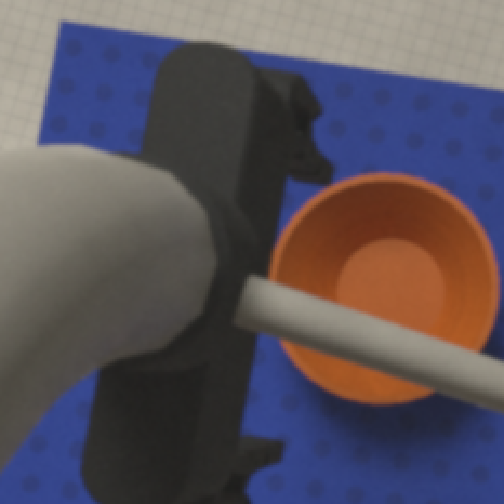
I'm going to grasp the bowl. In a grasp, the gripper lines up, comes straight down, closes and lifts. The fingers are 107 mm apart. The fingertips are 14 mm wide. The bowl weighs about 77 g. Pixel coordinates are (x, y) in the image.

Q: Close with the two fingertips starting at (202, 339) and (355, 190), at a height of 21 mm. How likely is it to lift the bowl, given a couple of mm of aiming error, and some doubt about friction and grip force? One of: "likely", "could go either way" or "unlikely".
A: unlikely
